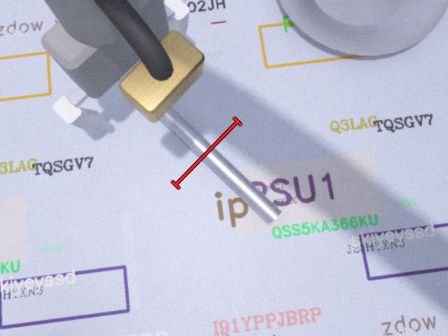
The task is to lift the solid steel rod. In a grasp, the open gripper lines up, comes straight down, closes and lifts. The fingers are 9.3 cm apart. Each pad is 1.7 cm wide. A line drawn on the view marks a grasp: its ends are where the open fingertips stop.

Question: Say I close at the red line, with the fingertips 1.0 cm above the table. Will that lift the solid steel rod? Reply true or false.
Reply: true
